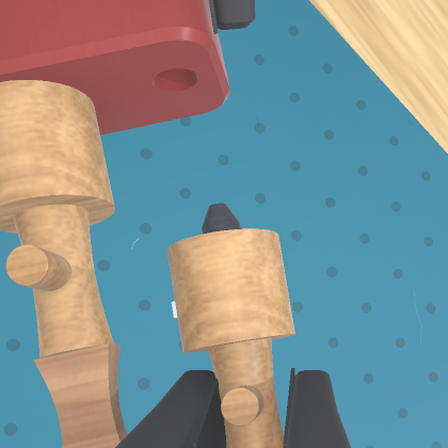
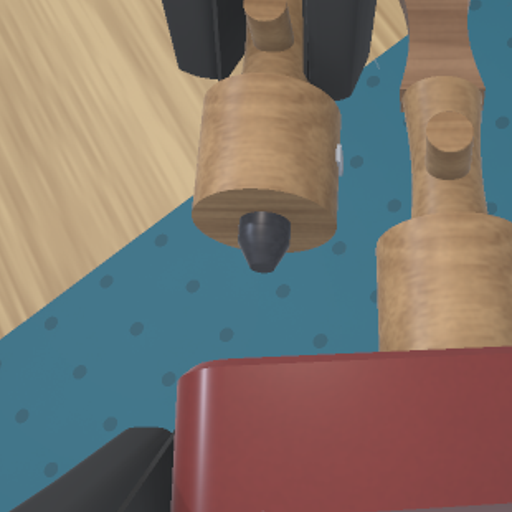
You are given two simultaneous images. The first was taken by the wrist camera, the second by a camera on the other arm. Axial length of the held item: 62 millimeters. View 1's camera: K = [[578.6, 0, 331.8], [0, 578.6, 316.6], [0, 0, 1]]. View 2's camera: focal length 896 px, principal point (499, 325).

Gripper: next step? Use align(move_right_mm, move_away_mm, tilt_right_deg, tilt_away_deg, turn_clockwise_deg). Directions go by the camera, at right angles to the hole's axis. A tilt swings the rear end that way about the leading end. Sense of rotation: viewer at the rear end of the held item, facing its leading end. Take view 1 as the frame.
align(-2.3, -7.3, 3, 0, 0)
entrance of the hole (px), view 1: (175, 80)
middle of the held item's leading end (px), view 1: (217, 206)
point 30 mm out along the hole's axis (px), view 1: (216, 274)
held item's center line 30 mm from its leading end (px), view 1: (247, 391)
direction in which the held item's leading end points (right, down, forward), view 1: [-0.17, -0.98, 0.06]
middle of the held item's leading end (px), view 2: (262, 268)
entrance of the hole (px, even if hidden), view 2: (260, 388)
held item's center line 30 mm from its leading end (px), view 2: (276, 66)
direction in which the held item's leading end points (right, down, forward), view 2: [0.03, 0.94, -0.35]
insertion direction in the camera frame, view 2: [0.08, 0.94, -0.35]
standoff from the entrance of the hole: 17.8 mm
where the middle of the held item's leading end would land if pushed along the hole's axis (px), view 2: (259, 407)
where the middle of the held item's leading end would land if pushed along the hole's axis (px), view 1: (195, 100)
